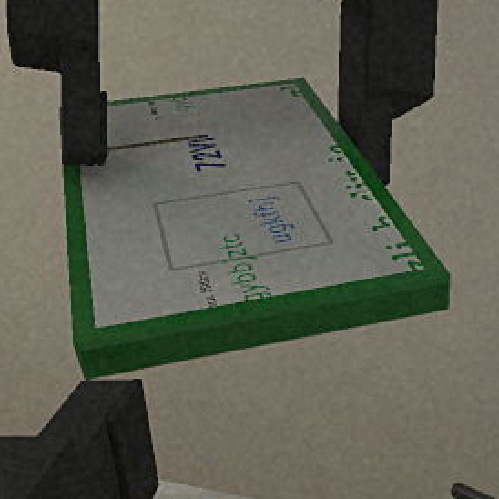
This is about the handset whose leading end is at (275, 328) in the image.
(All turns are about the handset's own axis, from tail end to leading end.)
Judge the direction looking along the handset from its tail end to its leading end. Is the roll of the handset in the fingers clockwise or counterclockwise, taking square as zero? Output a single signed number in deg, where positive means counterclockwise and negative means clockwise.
-15
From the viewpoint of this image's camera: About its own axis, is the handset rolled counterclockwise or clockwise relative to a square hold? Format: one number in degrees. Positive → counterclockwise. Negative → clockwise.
+15
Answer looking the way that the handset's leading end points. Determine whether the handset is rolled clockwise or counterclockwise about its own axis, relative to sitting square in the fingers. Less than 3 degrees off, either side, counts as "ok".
Clockwise
